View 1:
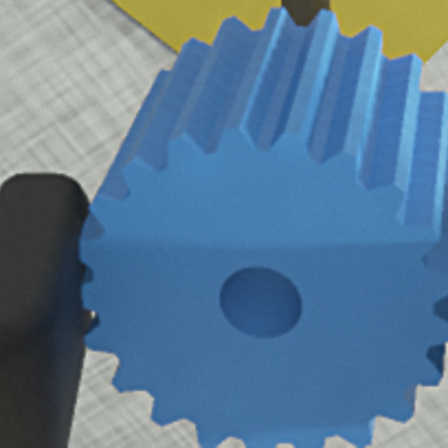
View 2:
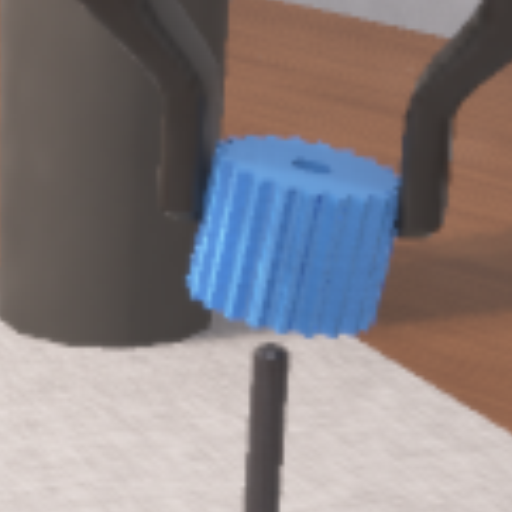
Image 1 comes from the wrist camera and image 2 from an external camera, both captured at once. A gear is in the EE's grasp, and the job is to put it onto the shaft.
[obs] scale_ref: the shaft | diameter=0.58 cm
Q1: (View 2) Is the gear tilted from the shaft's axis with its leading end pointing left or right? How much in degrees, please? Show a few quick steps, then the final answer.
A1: Leading end at [280, 302]
20 mm back along its center line: [309, 175]
If it were straight, that would be at [288, 172]
The difference has a component of 20.4 px right
At about 6.75 px/mm, that's 20.4 / 6.75 = 3.0 mm
Its back end leans asin(3.0 / 20) = 9° that way, so its leading end points left
So: Left, 9 degrees
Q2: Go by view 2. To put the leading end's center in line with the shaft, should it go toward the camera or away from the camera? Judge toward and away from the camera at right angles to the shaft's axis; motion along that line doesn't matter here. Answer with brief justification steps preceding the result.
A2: View 2: leading end at [280, 302], shaft at [271, 347]
View 1: leading end at [299, 159], shaft at [314, 165]
Let g be the gap along the axis, d the offset away from view 2's camera, and s the offset to the right in view 2
s ≈ 0.9 mm
In view 2 it looks 6.8 mm out along the axis: 0.95 g + 0.31 d = 6.8
In view 1 it looks -0.6 mm out along the axis: 0.5 g + 0.87 d + 0.05 s = -0.6
Solving: g = 9.1 mm, d = -6.0 mm
So: Away
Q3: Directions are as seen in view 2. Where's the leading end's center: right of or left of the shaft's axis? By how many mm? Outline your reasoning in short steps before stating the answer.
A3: Leading end at [280, 302], shaft at [271, 347]
Gap along the axis ≈ 9.1 mm
Pushed straight on, it lands at [276, 359]
Its miss has a component of 6.0 px right
Scale that way ≈ 6.47 px/mm
Offset = 6.0 / 6.47 = 0.9 mm
So: Right, 0.9 mm
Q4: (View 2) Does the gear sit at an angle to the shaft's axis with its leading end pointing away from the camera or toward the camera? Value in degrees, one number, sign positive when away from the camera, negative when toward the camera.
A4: +1
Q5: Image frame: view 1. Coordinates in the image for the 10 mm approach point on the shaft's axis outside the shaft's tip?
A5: [317, 222]
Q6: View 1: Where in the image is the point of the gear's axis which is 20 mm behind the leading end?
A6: [263, 291]
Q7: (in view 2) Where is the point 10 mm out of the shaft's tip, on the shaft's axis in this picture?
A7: [275, 285]
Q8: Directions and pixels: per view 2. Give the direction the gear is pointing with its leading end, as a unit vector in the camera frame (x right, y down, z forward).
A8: [-0.17, 0.86, 0.47]
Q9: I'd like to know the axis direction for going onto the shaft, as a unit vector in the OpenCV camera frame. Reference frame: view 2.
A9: [-0.02, 0.89, 0.45]
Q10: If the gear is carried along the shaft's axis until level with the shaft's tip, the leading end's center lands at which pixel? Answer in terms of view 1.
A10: [298, 110]
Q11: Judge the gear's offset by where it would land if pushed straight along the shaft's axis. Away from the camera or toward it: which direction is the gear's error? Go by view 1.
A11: Toward the camera.
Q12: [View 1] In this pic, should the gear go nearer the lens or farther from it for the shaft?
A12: Farther
